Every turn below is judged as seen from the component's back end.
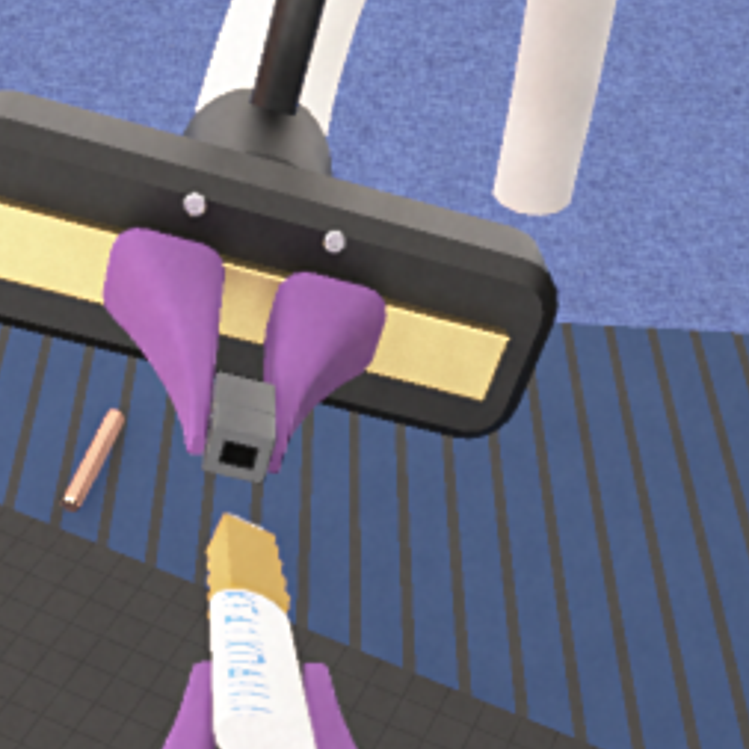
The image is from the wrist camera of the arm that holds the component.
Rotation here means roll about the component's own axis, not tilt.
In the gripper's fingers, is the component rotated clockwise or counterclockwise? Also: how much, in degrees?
25° clockwise
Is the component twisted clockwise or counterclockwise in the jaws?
clockwise
